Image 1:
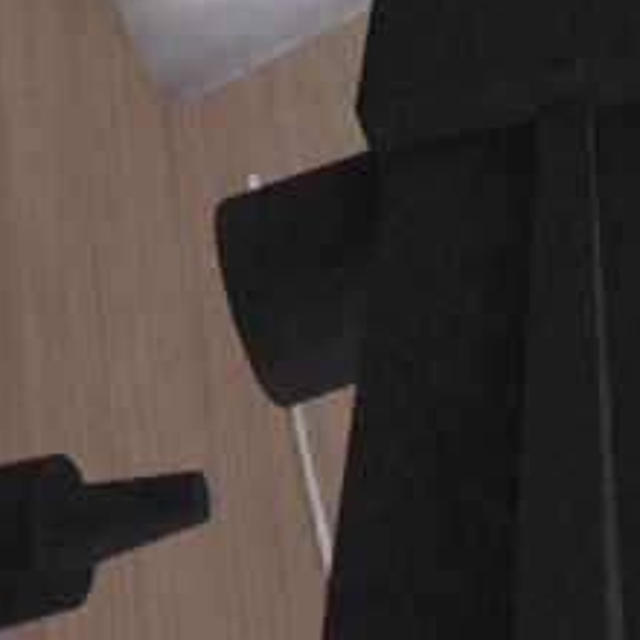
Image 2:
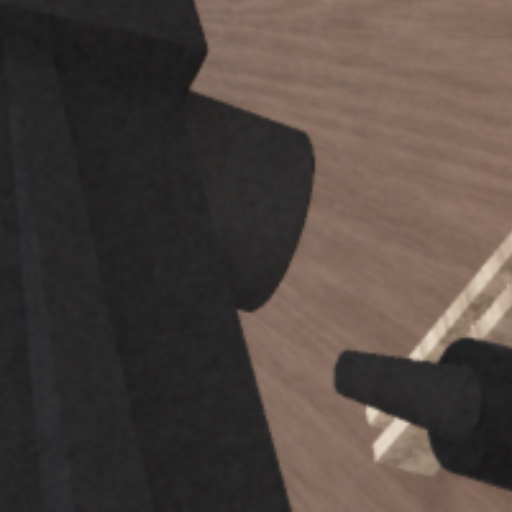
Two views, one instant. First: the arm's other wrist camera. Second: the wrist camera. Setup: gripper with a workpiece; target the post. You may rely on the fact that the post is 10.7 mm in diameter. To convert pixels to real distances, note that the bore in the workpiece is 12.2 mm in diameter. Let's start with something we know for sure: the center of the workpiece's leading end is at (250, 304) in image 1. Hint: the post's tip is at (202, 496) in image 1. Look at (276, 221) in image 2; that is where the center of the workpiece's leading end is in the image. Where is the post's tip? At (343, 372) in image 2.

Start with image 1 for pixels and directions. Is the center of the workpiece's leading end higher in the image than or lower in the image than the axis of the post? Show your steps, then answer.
Leading end at (250, 304), post at (202, 496)
Gap along the axis ≈ 2.5 mm
Pushed straight on, it lands at (216, 312)
Its miss has a component of 174.3 px up in the image
Scale that way ≈ 15.14 px/mm
Offset = 174.3 / 15.14 = 11.5 mm
Final answer: Higher
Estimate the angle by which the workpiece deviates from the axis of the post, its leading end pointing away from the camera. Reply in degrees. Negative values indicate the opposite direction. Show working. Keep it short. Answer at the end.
If it were straight, the workpiece would be seen about 74° from end-on
It's seen about 80° from end-on
Its tail end leans 80 - 74 = 6° away from the camera, so its leading end points toward the camera
Final answer: -6
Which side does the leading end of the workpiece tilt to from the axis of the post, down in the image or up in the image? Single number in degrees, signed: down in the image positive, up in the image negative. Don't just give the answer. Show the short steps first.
Leading end at (250, 304)
10 mm back along its center line: (382, 258)
If it were straight, that would be at (384, 270)
The difference has a component of 13.2 px up in the image
At about 14.03 px/mm, that's 13.2 / 14.03 = 0.9 mm
Its tail end leans asin(0.9 / 10) = 5° that way, so its leading end points down in the image
Final answer: 5
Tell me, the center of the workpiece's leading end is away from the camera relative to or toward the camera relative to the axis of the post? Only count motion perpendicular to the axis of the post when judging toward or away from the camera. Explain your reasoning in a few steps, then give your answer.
Image 1: leading end at (250, 304), post at (202, 496)
Image 2: leading end at (276, 221), post at (343, 372)
Let g be the gap along the axis, d the offset away from image 1's camera, and s the offset downward in image 1
s ≈ -11.5 mm
In image 1 it looks 5.3 mm out along the axis: 0.95 g + 0.32 d + 0.02 s = 5.3
In image 2 it looks -10.2 mm across the axis (down is positive): -1.0 d + 0.02 s = -10.2
Solving: g = 2.5 mm, d = 10.0 mm
Final answer: Away
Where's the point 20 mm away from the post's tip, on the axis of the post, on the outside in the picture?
(504, 421)
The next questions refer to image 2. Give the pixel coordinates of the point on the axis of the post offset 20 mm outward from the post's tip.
(82, 301)
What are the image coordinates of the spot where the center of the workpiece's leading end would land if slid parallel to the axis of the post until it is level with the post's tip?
(304, 229)
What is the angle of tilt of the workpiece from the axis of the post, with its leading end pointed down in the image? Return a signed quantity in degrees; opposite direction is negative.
5
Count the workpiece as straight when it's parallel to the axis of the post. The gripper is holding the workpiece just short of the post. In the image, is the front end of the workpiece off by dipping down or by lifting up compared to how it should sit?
down
